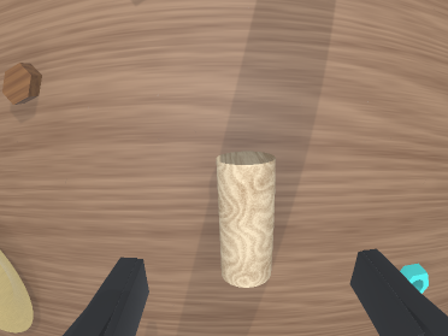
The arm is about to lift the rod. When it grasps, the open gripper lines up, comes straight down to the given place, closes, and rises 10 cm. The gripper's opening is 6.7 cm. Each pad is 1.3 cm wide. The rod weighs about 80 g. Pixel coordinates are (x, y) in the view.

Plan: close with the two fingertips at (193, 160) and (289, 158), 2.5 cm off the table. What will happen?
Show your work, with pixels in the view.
Way in: clear.
The fingers overlap it by 1.7 cm from their tips.
Width at the pads: 4.0 cm
Once gripped, the pads press on it about 15° from head-on.
Weight: about 80 g
Center of mass: (246, 220), 4.7 cm horizontally from the middle of where it's gripped
The pads can hold that.
Answer: It's held firmly, and lifts cleanly.
